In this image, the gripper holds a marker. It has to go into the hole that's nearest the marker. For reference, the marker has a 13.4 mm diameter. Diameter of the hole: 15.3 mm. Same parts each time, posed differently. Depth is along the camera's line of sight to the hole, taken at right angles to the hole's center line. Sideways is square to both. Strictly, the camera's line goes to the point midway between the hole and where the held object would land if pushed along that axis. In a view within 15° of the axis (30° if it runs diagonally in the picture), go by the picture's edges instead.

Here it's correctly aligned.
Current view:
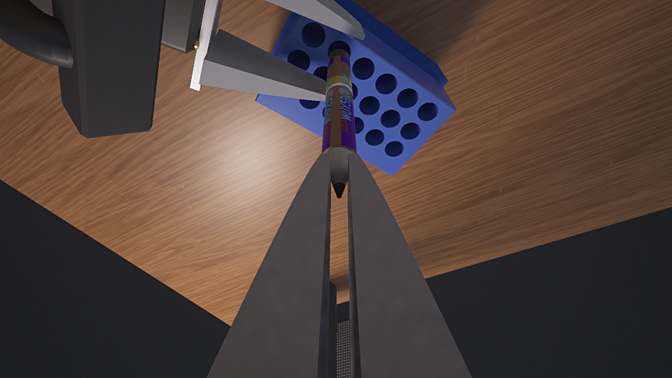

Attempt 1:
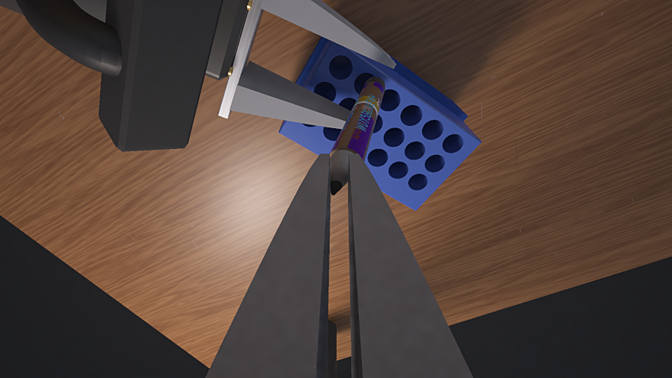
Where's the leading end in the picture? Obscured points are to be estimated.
(375, 86)

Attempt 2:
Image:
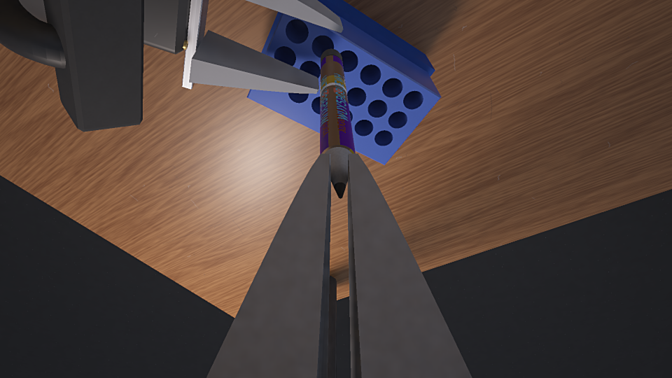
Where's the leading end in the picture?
(331, 59)

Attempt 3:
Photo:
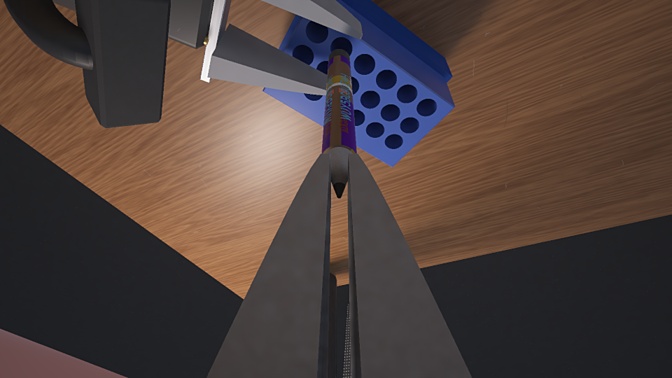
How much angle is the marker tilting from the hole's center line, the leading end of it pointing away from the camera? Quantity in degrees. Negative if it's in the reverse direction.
4
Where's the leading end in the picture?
(339, 59)

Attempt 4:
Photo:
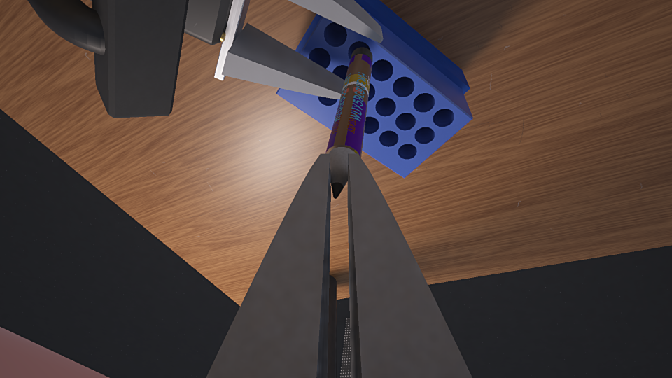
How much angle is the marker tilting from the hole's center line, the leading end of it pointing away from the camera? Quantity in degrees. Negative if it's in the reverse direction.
0
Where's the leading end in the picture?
(362, 57)

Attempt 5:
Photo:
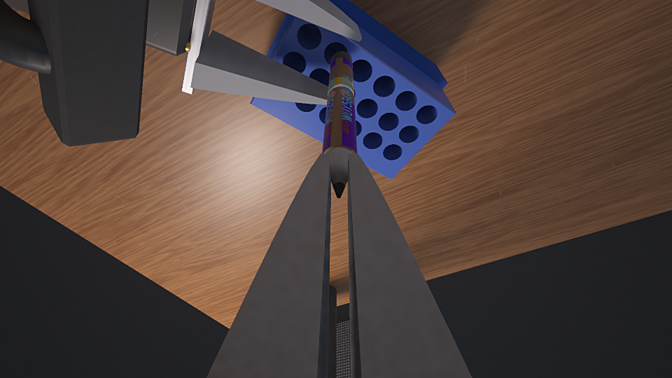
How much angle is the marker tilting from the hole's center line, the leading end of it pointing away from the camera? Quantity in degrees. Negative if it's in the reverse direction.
1
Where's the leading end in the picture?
(341, 61)

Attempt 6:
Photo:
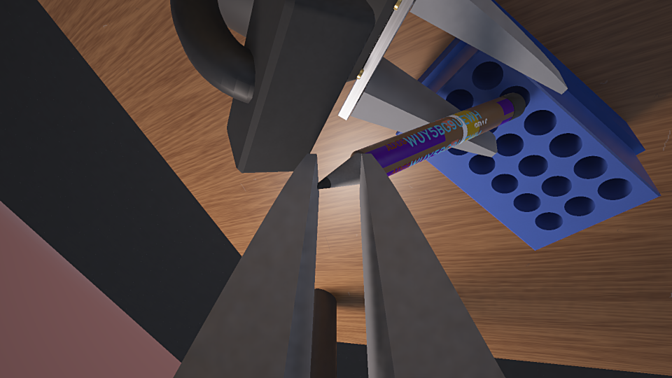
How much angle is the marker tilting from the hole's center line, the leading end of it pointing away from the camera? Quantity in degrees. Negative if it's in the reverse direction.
16
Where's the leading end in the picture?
(513, 105)
